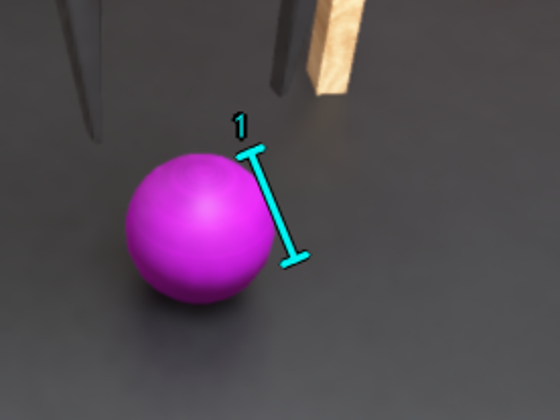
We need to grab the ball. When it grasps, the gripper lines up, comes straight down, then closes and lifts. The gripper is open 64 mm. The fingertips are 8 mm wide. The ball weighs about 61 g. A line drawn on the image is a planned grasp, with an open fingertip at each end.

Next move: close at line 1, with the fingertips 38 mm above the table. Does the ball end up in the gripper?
No.
